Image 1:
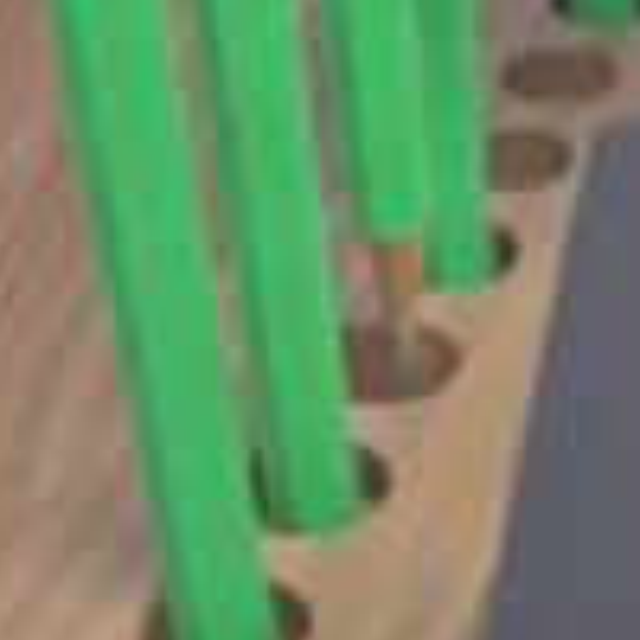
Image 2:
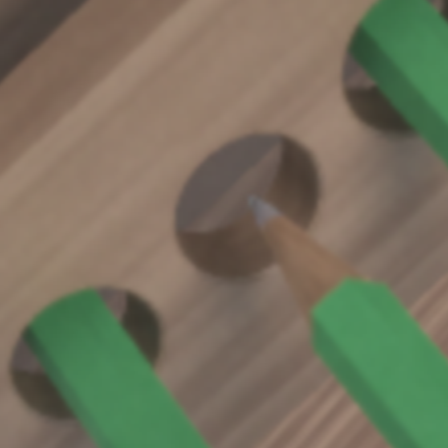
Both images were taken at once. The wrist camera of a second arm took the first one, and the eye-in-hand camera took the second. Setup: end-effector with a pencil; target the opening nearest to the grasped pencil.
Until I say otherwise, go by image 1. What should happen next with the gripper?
It's lined up and straight, so slide it straight in.
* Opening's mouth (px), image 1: (386, 359)
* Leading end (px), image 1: (405, 355)
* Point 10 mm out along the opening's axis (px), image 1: (376, 267)
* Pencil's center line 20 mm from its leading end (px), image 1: (385, 164)
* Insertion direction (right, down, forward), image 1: [0.03, 0.78, 0.63]
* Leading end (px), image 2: (252, 198)
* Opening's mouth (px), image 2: (250, 211)
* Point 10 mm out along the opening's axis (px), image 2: (312, 288)
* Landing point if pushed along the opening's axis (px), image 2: (243, 188)
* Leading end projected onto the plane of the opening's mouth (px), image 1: (407, 368)
